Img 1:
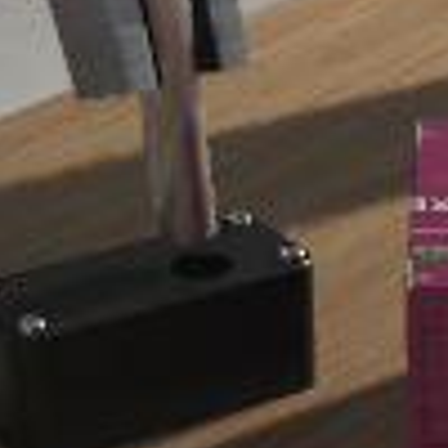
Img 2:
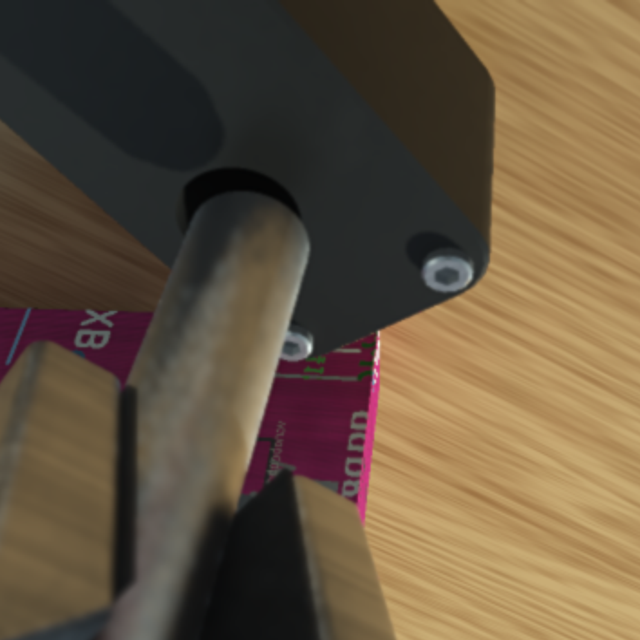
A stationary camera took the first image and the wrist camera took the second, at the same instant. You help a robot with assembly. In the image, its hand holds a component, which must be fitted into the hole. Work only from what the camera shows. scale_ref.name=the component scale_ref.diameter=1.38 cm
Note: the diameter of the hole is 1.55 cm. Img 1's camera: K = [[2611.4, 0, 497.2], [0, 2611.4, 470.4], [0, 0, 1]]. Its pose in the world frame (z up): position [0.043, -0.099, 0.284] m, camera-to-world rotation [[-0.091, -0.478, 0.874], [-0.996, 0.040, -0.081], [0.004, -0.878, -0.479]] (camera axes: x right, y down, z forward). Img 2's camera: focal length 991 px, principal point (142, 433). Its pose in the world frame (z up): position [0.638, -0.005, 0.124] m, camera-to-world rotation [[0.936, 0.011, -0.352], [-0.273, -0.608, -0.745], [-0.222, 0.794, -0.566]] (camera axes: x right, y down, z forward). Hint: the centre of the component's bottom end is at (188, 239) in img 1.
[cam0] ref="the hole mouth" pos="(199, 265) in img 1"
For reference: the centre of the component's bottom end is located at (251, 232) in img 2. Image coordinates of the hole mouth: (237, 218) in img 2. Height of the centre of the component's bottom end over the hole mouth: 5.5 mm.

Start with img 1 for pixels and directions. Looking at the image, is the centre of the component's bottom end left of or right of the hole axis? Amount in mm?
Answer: Left, 2.4 mm

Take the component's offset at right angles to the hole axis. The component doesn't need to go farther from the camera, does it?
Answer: No, it doesn't.

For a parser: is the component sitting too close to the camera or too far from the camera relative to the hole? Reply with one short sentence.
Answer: It is too far from the camera.

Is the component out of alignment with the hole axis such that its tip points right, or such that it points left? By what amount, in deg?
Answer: Right, 4°

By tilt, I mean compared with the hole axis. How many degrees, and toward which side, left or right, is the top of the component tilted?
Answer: 4 degrees, left

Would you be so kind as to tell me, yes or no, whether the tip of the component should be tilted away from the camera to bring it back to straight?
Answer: No
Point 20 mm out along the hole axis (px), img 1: (195, 186)
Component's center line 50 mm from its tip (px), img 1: (162, 38)
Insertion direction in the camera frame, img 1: [0.00, 0.88, 0.48]
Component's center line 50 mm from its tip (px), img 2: (123, 603)
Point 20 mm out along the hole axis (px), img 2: (206, 340)
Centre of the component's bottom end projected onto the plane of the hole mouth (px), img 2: (259, 201)
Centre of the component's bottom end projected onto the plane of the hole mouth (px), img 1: (189, 260)

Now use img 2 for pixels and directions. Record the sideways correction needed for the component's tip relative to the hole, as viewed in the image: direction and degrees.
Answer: Left, 4°

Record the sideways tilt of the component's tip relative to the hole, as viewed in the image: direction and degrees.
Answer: Right, 4°

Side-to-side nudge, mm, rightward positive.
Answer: -2.0 mm

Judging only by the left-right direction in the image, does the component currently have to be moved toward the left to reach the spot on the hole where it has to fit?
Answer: Yes
